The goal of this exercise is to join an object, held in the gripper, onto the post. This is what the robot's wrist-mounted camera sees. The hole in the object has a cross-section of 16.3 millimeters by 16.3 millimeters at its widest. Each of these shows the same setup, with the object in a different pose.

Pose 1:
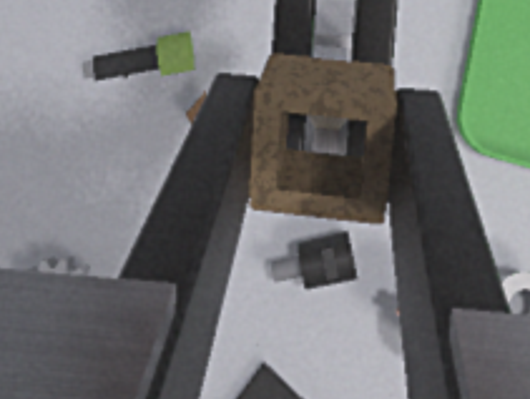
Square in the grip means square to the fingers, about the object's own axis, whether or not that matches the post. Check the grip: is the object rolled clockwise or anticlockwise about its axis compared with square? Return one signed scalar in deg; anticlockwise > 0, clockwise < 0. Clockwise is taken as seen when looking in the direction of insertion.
0
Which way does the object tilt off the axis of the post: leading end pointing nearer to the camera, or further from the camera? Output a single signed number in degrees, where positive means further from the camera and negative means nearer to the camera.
-4
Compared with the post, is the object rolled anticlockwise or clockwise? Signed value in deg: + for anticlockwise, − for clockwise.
0
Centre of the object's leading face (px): [327, 117]
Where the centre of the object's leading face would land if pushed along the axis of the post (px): [328, 101]
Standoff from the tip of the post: 8.4 mm

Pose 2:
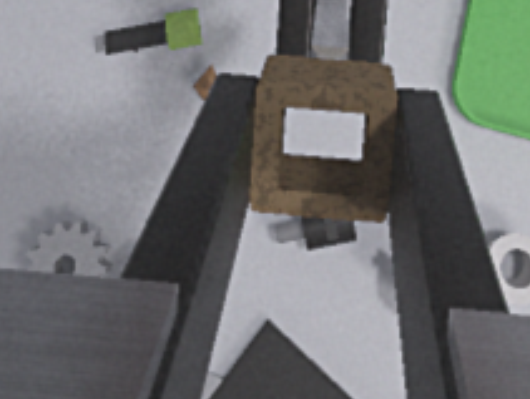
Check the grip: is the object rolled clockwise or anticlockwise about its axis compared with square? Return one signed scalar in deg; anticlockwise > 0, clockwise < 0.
0
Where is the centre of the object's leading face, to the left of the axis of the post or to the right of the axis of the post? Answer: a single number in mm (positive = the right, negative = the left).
0.0
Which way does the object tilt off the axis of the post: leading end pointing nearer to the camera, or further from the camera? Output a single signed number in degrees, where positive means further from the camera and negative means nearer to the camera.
0
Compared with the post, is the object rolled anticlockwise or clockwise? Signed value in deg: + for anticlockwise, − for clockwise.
0
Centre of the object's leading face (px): [324, 119]
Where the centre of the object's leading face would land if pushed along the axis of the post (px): [328, 67]
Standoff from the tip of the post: 29.8 mm

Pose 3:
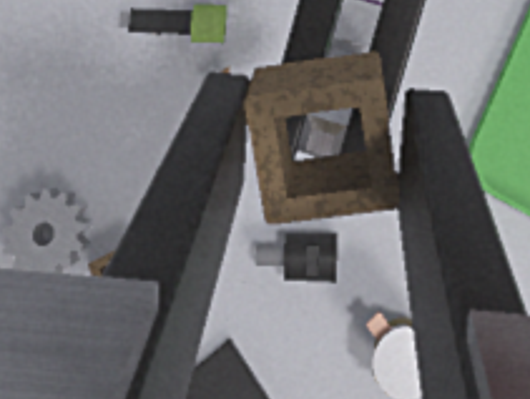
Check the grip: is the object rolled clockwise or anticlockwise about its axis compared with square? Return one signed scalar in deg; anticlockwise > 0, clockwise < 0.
12
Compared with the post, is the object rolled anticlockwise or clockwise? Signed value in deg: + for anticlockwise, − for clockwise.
23
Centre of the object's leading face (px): [324, 118]
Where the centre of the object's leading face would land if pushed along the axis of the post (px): [331, 99]
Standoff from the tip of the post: 10.4 mm

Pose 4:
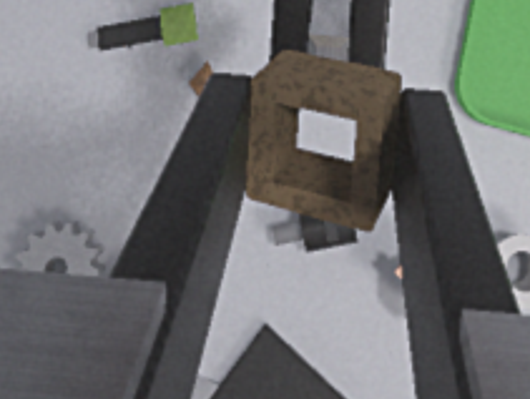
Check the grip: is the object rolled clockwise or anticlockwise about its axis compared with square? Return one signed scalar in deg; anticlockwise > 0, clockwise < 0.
0
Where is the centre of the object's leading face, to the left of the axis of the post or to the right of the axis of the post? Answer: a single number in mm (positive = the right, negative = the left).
2.6
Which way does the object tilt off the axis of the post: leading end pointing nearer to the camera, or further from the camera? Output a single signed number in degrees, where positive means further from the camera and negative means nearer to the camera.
-2
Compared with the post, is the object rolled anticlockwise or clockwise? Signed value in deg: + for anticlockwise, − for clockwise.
0
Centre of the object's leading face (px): [336, 119]
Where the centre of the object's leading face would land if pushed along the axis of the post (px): [337, 86]
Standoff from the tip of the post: 18.2 mm

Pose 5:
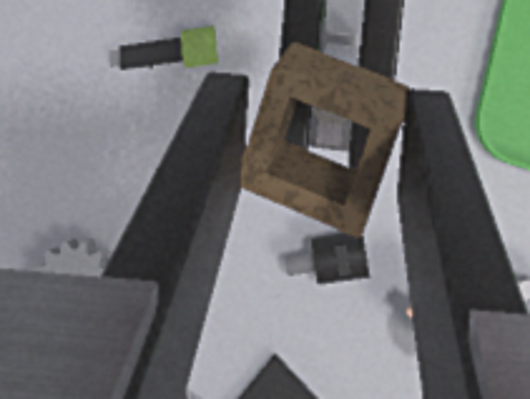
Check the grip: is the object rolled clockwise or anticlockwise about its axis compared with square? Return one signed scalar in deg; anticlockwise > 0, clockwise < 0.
-14
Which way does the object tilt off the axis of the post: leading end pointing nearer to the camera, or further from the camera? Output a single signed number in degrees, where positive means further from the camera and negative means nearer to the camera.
0
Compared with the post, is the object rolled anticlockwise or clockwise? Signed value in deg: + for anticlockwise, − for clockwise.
-12
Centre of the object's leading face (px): [331, 120]
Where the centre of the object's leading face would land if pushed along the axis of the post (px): [336, 95]
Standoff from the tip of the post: 13.3 mm

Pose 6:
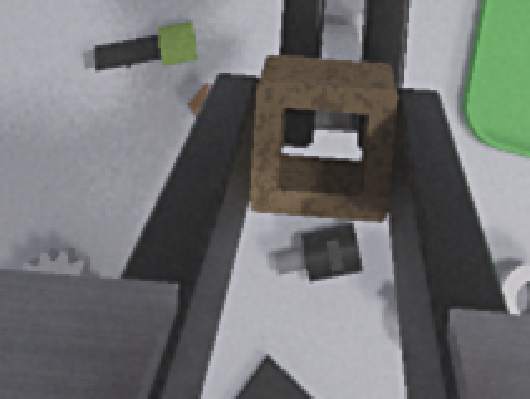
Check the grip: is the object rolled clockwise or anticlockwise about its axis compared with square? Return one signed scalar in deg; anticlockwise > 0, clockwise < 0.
0
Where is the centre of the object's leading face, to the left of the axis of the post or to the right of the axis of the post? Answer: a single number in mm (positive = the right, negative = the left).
-2.8
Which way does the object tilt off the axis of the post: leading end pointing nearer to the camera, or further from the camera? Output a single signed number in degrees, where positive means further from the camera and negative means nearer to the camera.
0
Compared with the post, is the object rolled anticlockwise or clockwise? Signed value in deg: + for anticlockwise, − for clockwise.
0
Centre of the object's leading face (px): [324, 119]
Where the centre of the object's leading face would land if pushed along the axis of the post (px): [325, 111]
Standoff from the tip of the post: 3.7 mm

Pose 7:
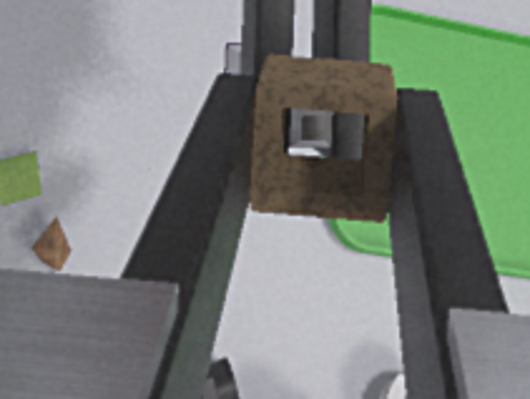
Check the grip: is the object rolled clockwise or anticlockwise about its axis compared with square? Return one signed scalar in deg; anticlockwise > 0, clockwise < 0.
0
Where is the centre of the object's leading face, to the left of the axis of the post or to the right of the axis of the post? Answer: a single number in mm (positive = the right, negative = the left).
-0.2
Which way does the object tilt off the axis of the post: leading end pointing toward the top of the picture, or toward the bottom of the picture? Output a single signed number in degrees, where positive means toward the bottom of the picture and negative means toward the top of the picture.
-12
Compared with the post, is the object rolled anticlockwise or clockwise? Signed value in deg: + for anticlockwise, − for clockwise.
0
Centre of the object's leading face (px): [324, 119]
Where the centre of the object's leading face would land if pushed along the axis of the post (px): [312, 109]
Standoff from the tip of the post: 10.7 mm
